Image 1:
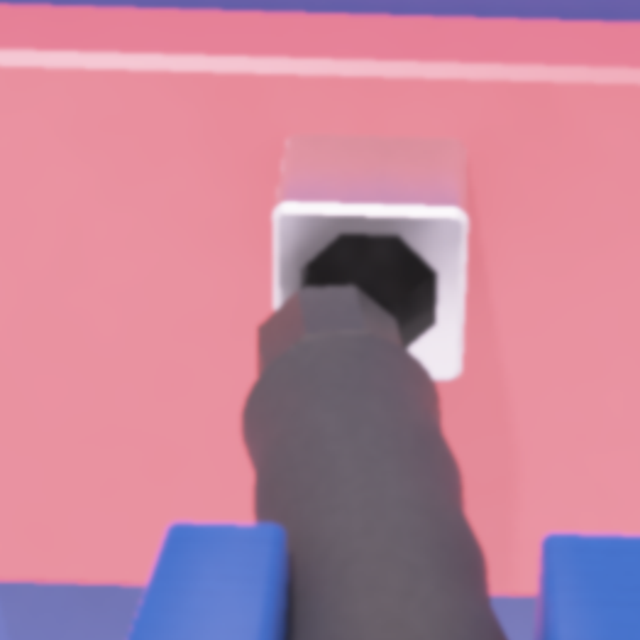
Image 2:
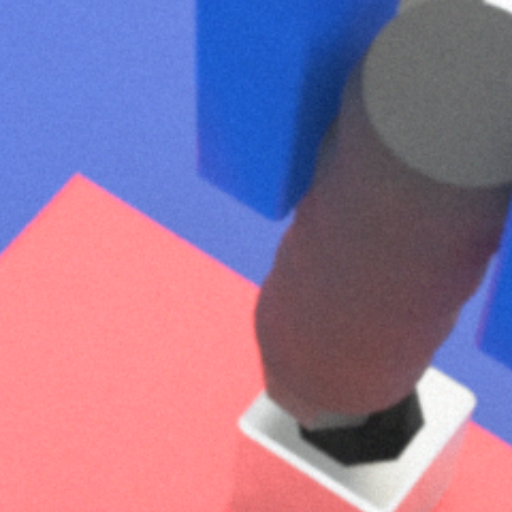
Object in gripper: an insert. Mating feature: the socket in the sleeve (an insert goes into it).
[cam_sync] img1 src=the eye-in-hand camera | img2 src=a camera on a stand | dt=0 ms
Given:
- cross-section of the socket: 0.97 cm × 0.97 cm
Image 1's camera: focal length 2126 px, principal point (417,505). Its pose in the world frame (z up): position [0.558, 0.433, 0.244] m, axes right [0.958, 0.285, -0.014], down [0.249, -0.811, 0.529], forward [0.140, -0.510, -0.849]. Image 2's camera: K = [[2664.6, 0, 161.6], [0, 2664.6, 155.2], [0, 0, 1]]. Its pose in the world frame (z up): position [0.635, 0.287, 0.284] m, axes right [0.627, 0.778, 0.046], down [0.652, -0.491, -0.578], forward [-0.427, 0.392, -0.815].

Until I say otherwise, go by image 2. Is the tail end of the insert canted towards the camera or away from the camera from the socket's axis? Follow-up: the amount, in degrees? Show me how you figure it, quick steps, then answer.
Tip at (323,368)
30 mm back along its center line: (406,207)
If it were straight, that would be at (367,130)
The difference has a component of 62.1 px towards the camera
At about 12.65 px/mm, that's 62.1 / 12.65 = 4.9 mm
Its tail end leans asin(4.9 / 30) = 9° that way, so its tip points away from the camera
Final answer: 9 degrees towards

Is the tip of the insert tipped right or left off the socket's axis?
left
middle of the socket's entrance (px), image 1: (369,297)
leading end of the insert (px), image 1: (324,343)
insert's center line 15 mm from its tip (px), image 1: (353,475)
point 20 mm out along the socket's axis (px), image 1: (358,441)
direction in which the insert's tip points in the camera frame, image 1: [-0.15, -0.61, 0.78]
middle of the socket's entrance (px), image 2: (358,408)
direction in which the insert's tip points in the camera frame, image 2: [-0.12, 0.41, 0.90]
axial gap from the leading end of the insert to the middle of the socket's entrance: 4.7 mm
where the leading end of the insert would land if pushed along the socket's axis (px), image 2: (317,400)
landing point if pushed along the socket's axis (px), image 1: (328,312)
